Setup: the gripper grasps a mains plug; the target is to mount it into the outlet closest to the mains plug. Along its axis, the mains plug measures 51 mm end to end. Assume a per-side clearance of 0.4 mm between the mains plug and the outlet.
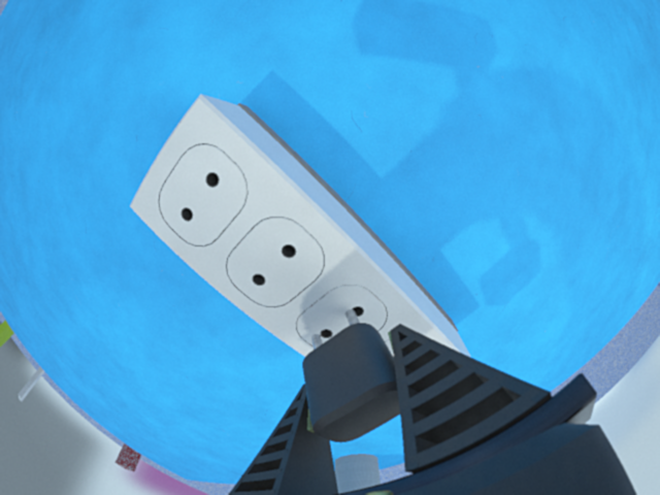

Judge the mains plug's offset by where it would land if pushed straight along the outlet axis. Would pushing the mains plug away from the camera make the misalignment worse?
No
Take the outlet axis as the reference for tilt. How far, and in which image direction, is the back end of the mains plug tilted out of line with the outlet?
11° to the right
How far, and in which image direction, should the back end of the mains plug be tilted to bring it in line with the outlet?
11° to the left
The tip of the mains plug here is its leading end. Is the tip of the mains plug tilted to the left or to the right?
The tip is tilted to the left.
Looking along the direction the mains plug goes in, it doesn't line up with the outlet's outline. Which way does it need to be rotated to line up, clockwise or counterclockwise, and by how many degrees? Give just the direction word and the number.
counterclockwise 7
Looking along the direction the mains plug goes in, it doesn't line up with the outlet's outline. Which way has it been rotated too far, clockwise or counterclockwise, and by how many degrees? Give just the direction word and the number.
clockwise 7
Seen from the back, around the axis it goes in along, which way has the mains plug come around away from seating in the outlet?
Clockwise
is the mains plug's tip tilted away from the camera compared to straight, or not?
yes
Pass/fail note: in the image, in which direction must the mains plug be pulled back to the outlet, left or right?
Right
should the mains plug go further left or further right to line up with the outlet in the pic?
further right
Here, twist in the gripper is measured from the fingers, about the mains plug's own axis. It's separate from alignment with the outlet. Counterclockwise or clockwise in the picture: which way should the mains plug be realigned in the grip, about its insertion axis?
counterclockwise
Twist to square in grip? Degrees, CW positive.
-8°
